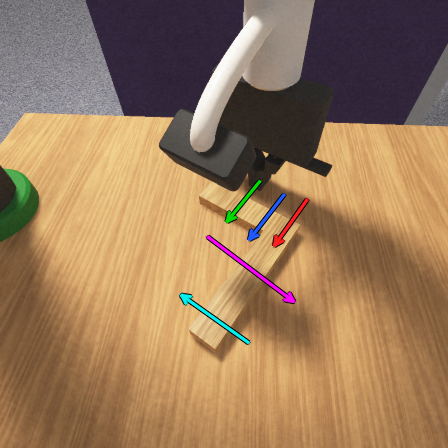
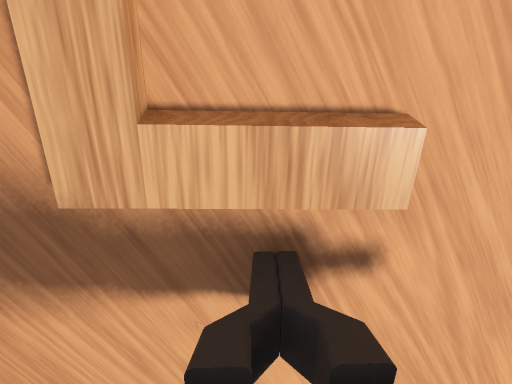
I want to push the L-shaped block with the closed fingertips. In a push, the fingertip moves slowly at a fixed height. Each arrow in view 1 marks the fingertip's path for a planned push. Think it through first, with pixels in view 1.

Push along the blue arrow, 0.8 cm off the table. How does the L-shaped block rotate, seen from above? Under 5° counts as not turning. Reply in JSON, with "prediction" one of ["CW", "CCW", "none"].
Center of mass: (244, 248)
Path: (283, 194) to (249, 239)
Looking along the push, its line passes 0.1 cm right of the center of mass.
That leaves almost no lever to turn it.
Answer: {"prediction": "none"}
